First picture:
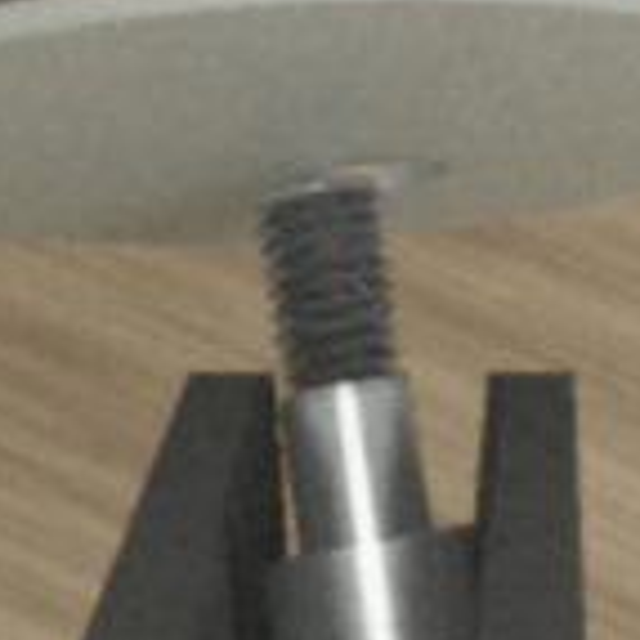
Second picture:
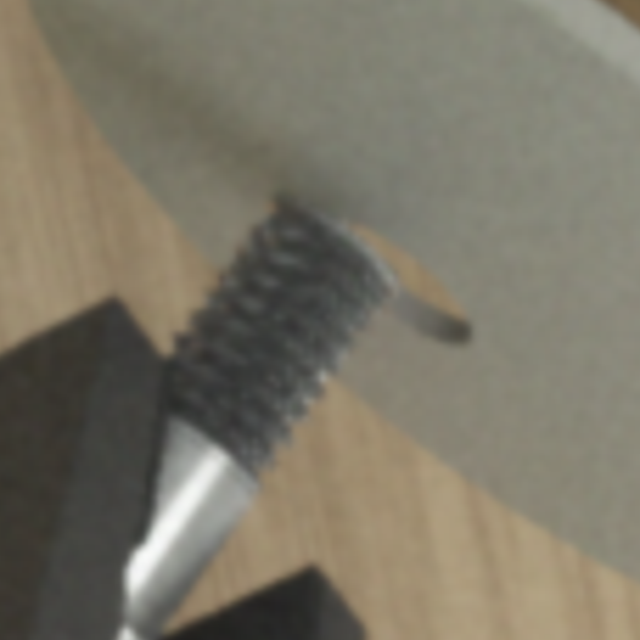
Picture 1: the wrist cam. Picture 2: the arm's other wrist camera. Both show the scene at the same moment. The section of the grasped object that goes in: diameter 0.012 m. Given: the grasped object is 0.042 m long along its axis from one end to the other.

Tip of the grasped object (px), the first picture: (316, 190)
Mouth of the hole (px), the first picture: (375, 174)
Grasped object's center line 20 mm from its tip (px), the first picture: (349, 416)
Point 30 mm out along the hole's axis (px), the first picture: (391, 523)
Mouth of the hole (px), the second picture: (396, 283)
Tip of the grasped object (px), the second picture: (339, 240)
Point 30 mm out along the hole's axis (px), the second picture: (137, 621)
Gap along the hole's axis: 0.8 mm
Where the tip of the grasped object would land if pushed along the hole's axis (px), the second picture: (346, 232)
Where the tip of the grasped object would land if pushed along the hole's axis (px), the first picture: (316, 181)
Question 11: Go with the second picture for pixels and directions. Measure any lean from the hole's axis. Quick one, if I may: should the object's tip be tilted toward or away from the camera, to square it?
Away
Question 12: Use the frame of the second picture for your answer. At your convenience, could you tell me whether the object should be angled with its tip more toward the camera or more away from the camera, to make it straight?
Away
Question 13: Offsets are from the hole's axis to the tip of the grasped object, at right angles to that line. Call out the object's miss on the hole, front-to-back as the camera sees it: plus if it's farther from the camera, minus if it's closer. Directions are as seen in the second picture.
-2.0 mm
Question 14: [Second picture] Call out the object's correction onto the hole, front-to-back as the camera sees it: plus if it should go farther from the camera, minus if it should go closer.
+2.0 mm
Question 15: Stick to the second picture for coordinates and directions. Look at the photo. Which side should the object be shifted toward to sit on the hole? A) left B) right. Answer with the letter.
B
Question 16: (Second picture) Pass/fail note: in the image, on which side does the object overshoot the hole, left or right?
Left
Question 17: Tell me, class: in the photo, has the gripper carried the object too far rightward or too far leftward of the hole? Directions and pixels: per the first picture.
It has carried it too far leftward.
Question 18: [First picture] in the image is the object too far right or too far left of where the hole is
too far left
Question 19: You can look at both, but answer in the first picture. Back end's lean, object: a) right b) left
a
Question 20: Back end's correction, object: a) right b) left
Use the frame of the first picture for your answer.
b
